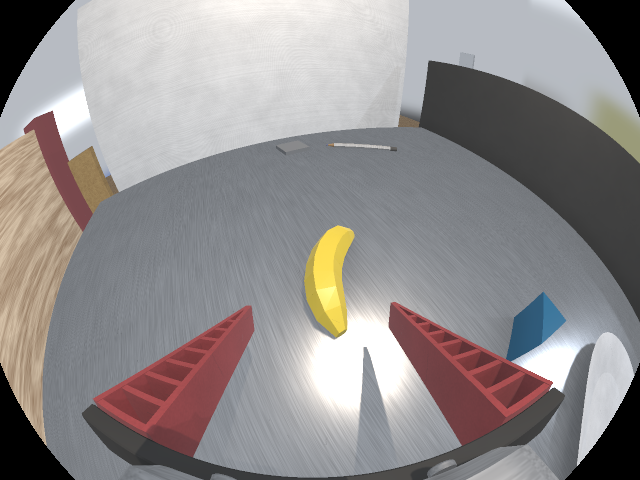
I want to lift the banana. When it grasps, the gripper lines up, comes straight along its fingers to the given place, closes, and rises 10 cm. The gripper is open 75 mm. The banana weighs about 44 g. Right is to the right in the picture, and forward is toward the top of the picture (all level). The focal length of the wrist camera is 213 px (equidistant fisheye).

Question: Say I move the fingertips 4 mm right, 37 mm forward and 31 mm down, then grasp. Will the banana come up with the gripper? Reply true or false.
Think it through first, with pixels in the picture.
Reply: Open fingertips: [277, 291] and [375, 289]
Their height above the table: 12 mm
Way in: clear.
The fingers overlap it by 21 mm from their tips.
Width at the pads: 29 mm
Once gripped, the pads press on it about 10° from head-on.
Weight: about 44 g
Center of mass: [329, 267]
The pads can hold that.
Answer: true

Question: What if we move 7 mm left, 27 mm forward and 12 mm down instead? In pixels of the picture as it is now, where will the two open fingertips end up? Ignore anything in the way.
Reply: [253, 288] and [367, 287]

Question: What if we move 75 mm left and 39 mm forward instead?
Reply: [173, 260] and [264, 261]
